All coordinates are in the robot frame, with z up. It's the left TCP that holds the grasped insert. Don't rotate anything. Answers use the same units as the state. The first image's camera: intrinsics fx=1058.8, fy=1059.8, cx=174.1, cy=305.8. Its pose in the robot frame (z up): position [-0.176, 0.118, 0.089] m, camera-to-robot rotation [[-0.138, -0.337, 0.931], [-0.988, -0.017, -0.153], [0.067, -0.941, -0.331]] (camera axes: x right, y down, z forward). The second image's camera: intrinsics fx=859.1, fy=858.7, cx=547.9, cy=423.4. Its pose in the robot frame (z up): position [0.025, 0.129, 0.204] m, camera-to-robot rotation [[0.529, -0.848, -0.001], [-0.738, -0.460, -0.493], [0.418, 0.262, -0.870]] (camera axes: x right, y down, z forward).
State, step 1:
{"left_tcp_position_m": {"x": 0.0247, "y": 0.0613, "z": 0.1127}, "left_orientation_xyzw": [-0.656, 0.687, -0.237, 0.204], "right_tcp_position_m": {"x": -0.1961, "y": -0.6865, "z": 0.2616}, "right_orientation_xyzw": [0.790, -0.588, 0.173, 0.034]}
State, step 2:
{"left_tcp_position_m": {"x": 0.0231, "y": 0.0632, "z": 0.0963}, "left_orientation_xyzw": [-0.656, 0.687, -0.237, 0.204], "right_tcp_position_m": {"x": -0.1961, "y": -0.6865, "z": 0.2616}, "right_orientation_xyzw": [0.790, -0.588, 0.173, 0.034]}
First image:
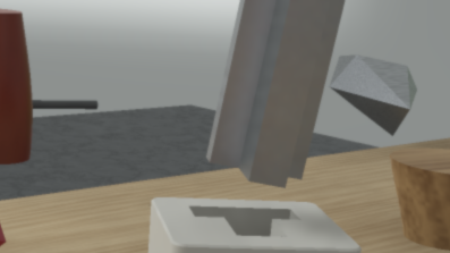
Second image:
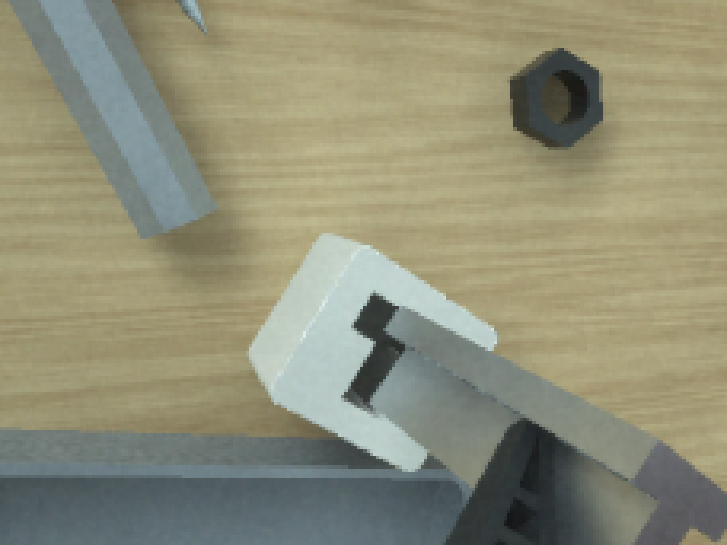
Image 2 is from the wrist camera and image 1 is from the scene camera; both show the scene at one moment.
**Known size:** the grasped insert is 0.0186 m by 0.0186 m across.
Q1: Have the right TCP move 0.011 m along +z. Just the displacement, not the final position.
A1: {"x": 0.0000, "y": 0.0000, "z": 0.0110}
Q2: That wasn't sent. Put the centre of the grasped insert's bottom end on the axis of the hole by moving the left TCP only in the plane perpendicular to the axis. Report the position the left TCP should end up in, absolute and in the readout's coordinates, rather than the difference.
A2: {"x": 0.0219, "y": 0.0643, "z": 0.0963}
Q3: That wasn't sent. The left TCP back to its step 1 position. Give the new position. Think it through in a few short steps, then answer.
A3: Now at {"x": 0.0231, "y": 0.0632, "z": 0.0963}
Move by {"x": 0.0016, "y": -0.0019, "z": 0.0164}
x: 0.0231 + 0.0016 = 0.0247
y: 0.0632 - 0.0019 = 0.0613
z: 0.0963 + 0.0164 = 0.1127
Final answer: {"x": 0.0247, "y": 0.0613, "z": 0.1127}
